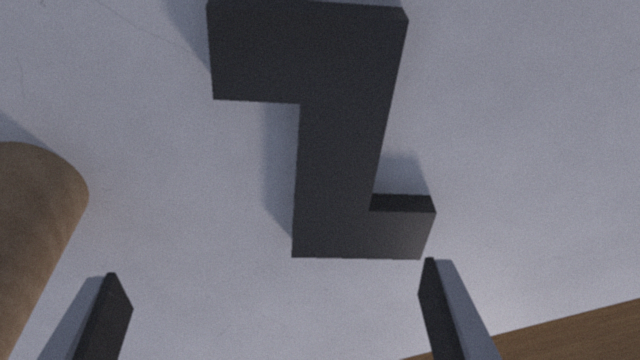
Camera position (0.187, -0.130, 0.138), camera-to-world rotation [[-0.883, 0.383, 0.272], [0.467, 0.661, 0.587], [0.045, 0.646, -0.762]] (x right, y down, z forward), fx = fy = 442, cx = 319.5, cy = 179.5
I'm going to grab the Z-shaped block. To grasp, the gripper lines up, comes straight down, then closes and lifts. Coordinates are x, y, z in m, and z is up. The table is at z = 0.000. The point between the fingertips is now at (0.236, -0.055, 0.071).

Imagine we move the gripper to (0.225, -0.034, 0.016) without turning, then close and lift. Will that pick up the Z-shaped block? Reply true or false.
false

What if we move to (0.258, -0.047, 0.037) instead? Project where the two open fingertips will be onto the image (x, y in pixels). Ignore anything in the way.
(121, 237) and (341, 226)

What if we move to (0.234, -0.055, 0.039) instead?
(162, 196) and (402, 185)

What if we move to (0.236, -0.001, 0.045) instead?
(256, 306) and (454, 296)

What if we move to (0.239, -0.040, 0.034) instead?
(185, 222) and (401, 212)

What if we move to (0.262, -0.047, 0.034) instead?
(117, 234) and (331, 224)

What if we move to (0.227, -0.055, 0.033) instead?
(184, 175) and (419, 165)

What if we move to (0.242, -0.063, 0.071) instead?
(83, 280) and (386, 265)
